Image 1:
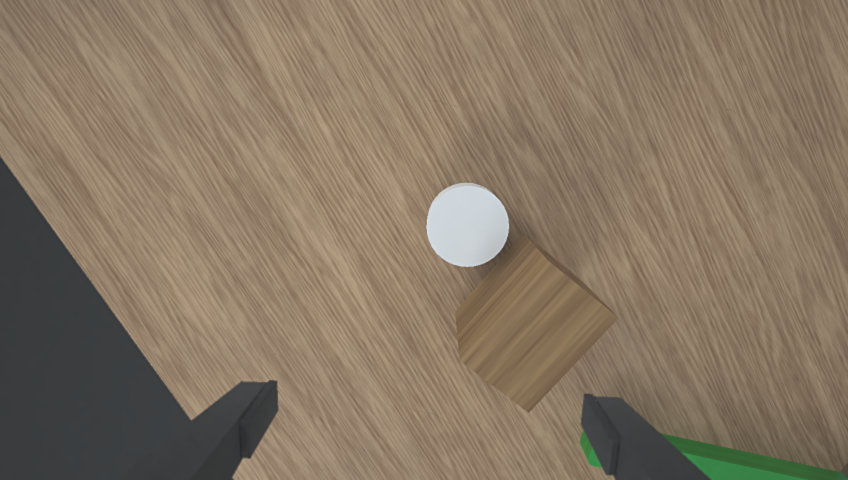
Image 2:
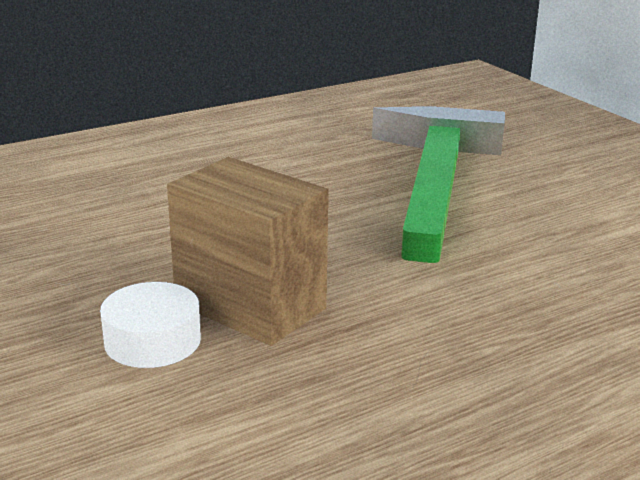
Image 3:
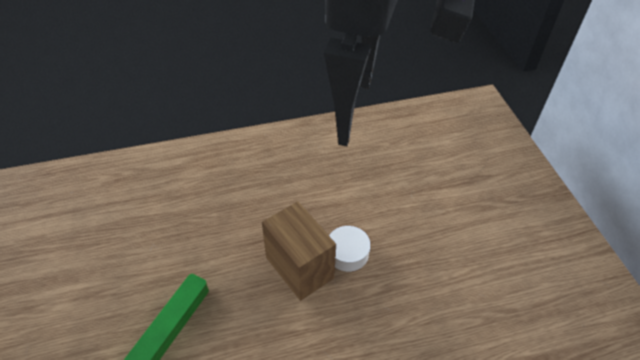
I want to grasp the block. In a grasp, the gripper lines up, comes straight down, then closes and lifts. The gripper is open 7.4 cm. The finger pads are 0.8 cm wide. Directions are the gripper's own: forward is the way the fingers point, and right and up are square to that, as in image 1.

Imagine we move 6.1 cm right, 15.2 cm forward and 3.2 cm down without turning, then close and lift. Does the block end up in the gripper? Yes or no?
Yes

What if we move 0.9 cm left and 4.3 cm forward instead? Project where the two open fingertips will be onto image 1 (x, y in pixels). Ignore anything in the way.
(292, 327) and (516, 336)

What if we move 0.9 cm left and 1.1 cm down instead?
(246, 434) and (542, 447)

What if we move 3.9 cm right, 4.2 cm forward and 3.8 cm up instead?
(440, 219) and (681, 228)
